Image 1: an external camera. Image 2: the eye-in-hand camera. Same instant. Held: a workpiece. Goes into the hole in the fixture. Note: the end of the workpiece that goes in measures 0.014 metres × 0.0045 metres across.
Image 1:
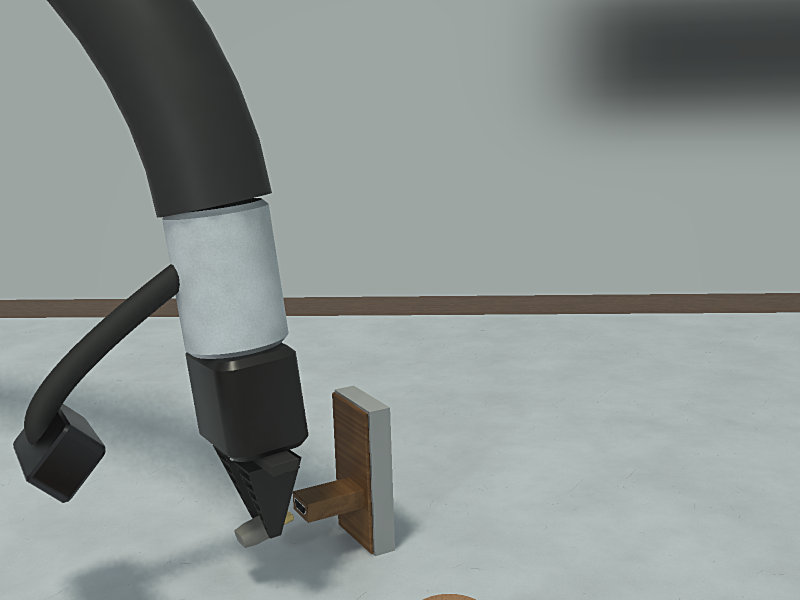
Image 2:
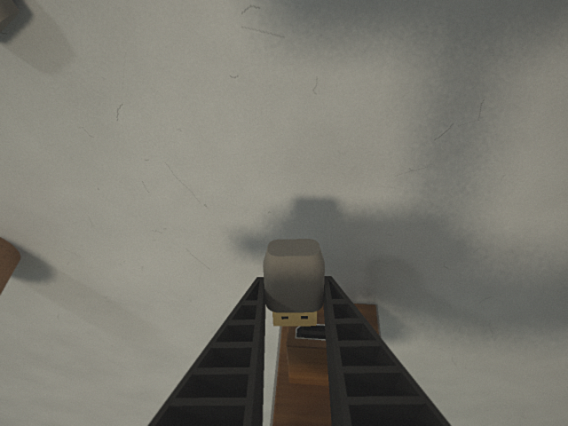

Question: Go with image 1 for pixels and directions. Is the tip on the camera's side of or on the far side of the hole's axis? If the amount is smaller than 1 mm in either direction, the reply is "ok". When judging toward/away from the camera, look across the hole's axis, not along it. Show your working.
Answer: Image 1: tip at (289, 514), hole at (300, 507)
Image 2: tip at (294, 321), hole at (317, 331)
Let g be the gap along the axis, d the offset away from image 1's camera, and s the offset downward in image 1
s ≈ 2.3 mm
In image 1 it looks 6.6 mm out along the axis: 0.94 g + 0.33 d = 6.6
In image 2 it looks -7.7 mm across the axis (right is positive): 0.87 d - 0.5 s = -7.7
Solving: g = 9.7 mm, d = -7.5 mm
Answer: Camera's side
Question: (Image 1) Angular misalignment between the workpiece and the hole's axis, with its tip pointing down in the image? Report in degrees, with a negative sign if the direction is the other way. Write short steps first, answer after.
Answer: Tip at (289, 514)
30 mm back along its center line: (241, 538)
If it were straight, that would be at (238, 527)
The difference has a component of 11.5 px down in the image
At about 1.86 px/mm, that's 11.5 / 1.86 = 6.2 mm
Its back end leans asin(6.2 / 30) = 12° that way, so its tip points up in the image
Answer: -12
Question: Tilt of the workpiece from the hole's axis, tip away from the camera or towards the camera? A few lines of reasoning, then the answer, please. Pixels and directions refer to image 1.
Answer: If it were straight, the workpiece would be seen about 71° from end-on
It's seen about 77° from end-on
Its back end leans 77 - 71 = 6° away from the camera, so its tip points towards the camera
Answer: Towards
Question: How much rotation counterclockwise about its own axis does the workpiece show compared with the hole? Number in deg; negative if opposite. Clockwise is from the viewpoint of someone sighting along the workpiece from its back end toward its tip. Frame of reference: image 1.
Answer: 5
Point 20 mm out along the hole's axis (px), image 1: (267, 515)
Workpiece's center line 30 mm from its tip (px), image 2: (293, 249)
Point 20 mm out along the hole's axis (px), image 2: (319, 302)
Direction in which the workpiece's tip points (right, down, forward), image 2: [0.03, 0.84, 0.54]
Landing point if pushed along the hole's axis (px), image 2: (295, 334)
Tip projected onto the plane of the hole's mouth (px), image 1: (305, 509)
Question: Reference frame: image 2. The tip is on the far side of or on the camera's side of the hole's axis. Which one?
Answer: Camera's side
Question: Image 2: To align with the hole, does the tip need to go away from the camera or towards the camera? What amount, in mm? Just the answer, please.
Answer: Away, 1.2 mm
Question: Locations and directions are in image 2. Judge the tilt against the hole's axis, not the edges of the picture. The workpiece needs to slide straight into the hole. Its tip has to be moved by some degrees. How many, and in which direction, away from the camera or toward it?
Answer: 13 degrees, away from the camera.
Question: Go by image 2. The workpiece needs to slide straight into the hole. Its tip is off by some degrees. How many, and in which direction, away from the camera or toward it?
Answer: 13 degrees, toward the camera.
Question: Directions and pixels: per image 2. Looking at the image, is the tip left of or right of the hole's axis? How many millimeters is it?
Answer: Left, 7.8 mm
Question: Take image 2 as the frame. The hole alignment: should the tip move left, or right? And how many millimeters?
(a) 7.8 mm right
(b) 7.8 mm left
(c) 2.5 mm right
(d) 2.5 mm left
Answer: a
